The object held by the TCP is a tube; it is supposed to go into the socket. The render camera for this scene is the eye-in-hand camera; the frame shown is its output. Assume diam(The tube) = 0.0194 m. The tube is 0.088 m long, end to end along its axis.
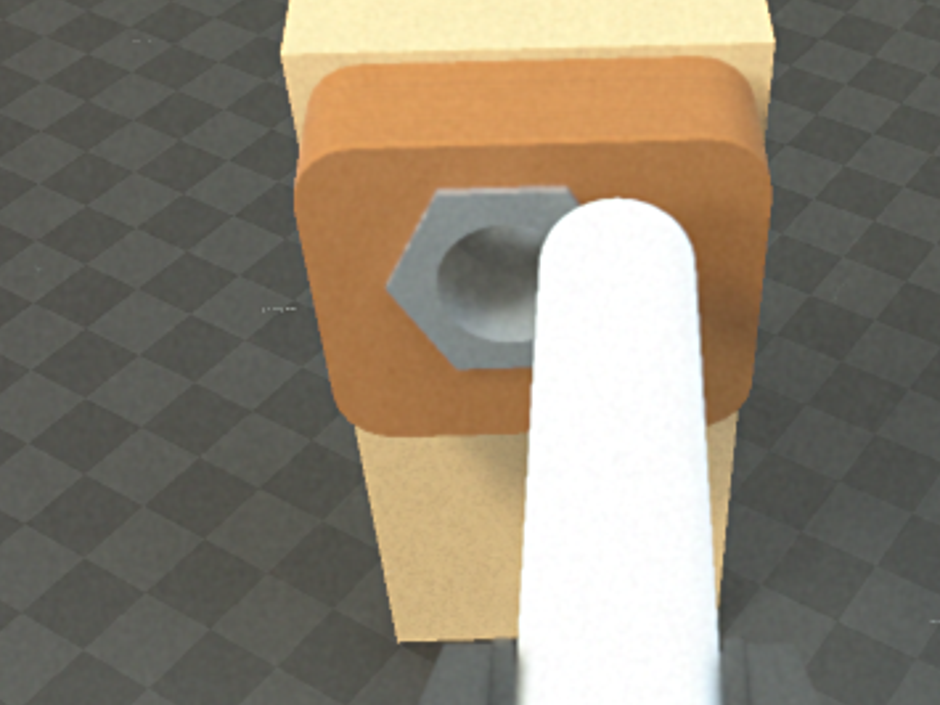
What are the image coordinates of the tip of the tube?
[617, 269]
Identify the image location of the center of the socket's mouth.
[508, 285]
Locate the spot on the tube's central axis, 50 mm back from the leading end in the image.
[618, 550]
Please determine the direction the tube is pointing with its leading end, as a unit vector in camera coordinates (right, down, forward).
[0.00, -0.77, 0.64]
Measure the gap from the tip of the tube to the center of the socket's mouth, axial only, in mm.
10.9 mm
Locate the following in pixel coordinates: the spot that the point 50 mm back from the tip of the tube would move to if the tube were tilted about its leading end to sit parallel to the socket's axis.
[640, 570]
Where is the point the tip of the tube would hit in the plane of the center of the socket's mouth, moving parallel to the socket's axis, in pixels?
[613, 217]
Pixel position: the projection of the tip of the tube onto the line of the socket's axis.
[508, 338]
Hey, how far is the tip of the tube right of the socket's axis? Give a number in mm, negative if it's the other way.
14.4
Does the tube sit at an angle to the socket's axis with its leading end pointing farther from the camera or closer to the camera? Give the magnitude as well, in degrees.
farther, 3.5 degrees
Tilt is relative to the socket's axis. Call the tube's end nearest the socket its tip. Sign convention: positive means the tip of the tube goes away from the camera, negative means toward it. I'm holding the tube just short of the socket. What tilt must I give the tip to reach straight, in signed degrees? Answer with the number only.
-3.5
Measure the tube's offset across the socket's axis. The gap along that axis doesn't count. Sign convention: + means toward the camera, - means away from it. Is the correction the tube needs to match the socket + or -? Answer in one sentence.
The correction is -.
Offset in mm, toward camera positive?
10.4 mm
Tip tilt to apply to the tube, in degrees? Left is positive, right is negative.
+2.7°
